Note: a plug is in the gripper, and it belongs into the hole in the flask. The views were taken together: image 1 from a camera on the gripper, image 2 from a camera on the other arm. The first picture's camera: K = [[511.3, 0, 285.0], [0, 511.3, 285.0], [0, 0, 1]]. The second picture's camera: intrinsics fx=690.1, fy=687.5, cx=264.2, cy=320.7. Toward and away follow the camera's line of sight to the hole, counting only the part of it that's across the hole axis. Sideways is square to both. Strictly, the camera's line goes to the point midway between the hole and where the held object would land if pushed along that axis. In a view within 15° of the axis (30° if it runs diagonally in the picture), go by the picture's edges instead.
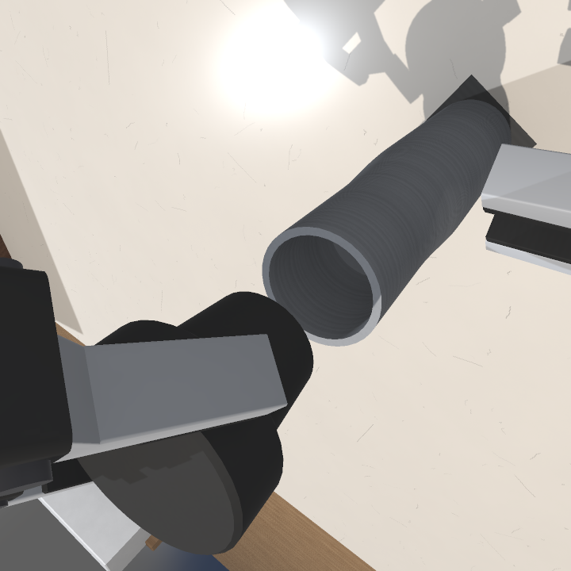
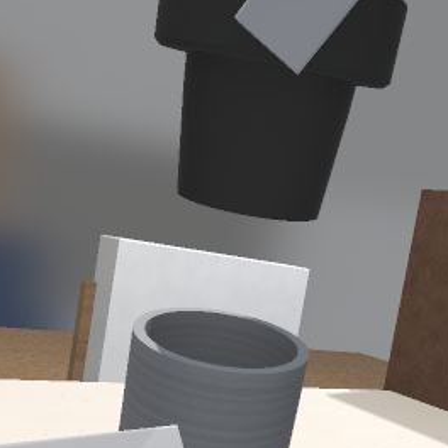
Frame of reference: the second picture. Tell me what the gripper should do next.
It's lined up and straight, so slide it straight in.
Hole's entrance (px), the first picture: [318, 289]
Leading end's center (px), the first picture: [261, 344]
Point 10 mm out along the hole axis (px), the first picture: [299, 307]
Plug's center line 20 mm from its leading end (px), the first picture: [206, 397]
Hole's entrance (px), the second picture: [222, 337]
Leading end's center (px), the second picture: [247, 203]
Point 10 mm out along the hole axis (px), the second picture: [230, 289]
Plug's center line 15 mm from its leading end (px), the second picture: [262, 122]
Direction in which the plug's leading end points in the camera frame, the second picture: [-0.18, 0.93, 0.31]
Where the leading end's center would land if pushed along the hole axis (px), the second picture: [223, 337]
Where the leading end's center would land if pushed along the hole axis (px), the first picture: [317, 288]
